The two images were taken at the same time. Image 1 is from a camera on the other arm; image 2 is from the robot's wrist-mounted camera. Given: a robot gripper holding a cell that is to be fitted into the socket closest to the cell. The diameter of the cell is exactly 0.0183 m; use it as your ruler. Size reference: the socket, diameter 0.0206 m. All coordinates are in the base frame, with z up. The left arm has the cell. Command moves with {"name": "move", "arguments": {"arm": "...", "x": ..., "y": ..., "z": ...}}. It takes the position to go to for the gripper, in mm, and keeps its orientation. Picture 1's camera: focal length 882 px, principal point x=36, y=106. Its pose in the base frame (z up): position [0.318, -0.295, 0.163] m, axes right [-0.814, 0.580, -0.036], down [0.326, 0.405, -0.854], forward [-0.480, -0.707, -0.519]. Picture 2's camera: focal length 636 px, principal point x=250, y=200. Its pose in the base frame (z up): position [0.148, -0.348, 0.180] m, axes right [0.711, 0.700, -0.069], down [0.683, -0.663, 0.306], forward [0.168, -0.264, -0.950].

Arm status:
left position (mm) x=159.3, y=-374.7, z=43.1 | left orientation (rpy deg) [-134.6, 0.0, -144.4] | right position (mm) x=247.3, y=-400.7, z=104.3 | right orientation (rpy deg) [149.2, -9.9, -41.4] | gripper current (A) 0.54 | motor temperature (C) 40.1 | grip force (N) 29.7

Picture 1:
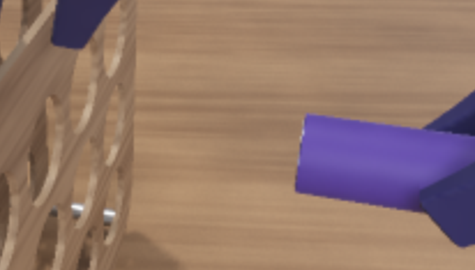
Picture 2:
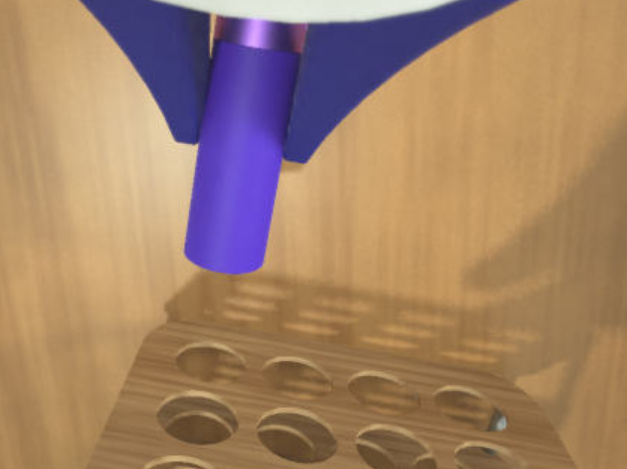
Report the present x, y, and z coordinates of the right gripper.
x=247.3, y=-400.7, z=104.3
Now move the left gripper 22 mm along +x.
{"name": "move", "arguments": {"arm": "left", "x": 181.3, "y": -374.7, "z": 43.1}}
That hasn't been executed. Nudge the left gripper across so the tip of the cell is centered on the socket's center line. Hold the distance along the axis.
{"name": "move", "arguments": {"arm": "left", "x": 159.3, "y": -374.7, "z": 43.2}}
